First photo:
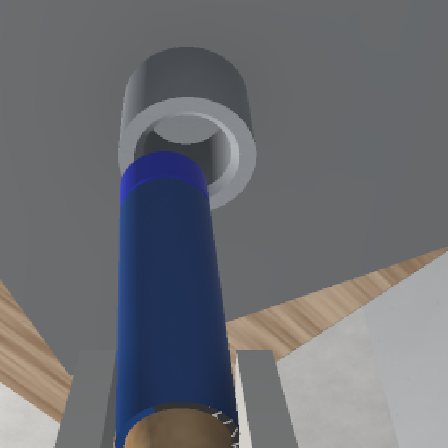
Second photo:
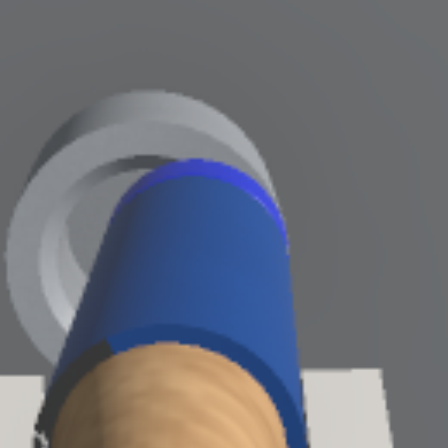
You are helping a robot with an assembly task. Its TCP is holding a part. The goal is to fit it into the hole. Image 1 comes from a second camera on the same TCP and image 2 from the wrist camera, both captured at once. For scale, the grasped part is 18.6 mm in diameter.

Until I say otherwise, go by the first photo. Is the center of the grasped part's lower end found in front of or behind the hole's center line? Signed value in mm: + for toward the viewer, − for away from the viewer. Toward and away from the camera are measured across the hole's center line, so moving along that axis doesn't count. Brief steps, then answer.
Leading end at [163, 186], hole at [187, 157]
Gap along the axis ≈ 6.8 mm
Pushed straight in, it lands at [163, 169]
Its miss has a component of 11.3 px away from the viewer
Scale that way ≈ 3.86 px/mm
Offset = 11.3 / 3.86 = 2.9 mm
Answer: -2.9
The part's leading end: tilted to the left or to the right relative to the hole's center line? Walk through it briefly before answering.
Leading end at [163, 186]
50 mm back along its center line: [172, 350]
If it were straight, that would be at [159, 351]
The difference has a component of 13.1 px to the right
At about 6.02 px/mm, that's 13.1 / 6.02 = 2.2 mm
Its rear end leans asin(2.2 / 50) = 3° that way, so its leading end points to the left
Answer: left
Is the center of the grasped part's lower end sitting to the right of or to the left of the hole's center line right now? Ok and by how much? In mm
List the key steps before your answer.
Leading end at [163, 186], hole at [187, 157]
Gap along the axis ≈ 6.8 mm
Pushed straight in, it lands at [163, 169]
Its miss has a component of 23.1 px to the left
Scale that way ≈ 4.57 px/mm
Offset = 23.1 / 4.57 = 5.1 mm
Answer: 5.1 mm left
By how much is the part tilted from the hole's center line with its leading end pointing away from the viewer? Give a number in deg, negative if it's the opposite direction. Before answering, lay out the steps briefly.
If it were straight, the part would be seen about 33° from end-on
It's seen about 33° from end-on
Its rear end leans 33 - 33 = 0°
Answer: 0
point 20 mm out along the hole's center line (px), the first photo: [188, 210]
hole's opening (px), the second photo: [147, 263]
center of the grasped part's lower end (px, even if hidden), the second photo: [196, 248]
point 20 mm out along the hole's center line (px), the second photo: [146, 306]
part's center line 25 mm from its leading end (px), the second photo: [189, 304]
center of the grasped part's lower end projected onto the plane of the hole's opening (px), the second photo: [195, 235]
